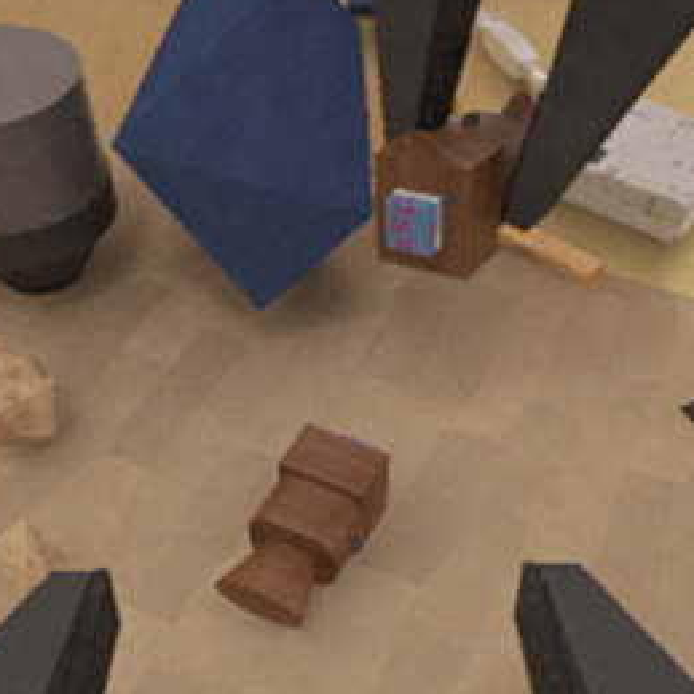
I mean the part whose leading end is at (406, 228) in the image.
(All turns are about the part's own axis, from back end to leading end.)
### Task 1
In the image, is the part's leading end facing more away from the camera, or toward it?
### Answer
toward

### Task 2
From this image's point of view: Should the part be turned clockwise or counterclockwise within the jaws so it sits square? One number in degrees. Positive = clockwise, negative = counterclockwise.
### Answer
15.9

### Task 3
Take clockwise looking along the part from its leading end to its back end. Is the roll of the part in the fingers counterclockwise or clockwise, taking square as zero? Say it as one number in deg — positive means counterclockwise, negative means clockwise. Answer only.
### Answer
15.9

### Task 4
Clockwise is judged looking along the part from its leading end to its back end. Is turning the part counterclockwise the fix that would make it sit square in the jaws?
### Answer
no

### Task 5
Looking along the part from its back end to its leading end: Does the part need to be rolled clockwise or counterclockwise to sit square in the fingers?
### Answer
counterclockwise
